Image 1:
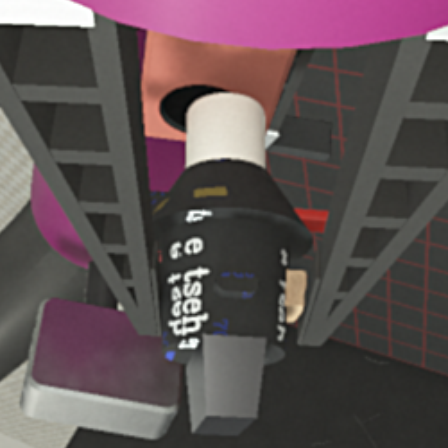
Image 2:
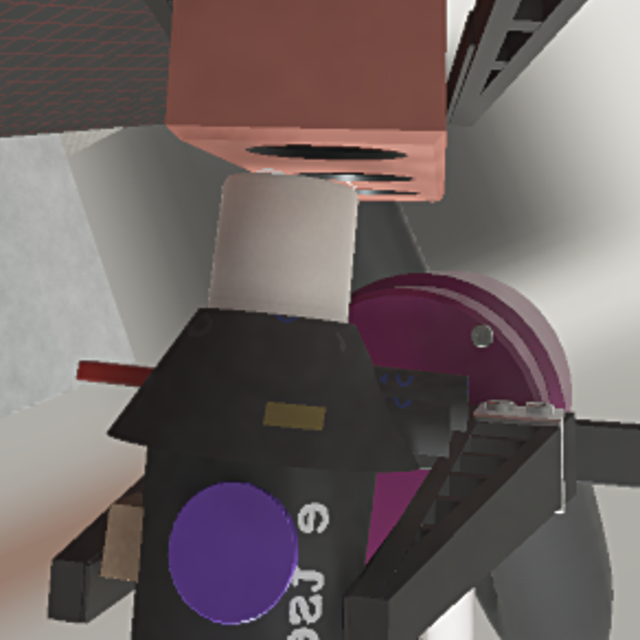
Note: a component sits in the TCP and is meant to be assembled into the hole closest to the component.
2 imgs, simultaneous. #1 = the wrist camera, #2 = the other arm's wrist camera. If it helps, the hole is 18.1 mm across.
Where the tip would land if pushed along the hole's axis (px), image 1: [226, 99]

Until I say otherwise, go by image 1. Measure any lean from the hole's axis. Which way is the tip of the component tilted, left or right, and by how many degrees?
Left, 3 degrees
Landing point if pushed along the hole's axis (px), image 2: [292, 156]
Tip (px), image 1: [225, 112]
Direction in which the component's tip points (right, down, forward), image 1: [0.03, -0.94, 0.35]
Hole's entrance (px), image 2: [326, 153]
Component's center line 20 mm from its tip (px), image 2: [273, 347]
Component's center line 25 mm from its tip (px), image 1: [224, 214]
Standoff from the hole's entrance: 3.7 mm
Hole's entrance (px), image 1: [201, 111]

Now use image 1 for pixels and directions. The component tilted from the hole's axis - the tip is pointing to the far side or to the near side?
Near side

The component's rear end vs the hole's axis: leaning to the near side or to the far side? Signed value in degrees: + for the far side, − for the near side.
6

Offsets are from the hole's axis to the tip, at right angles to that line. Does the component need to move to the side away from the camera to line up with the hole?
Yes
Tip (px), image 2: [291, 185]
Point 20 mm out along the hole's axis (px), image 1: [195, 184]
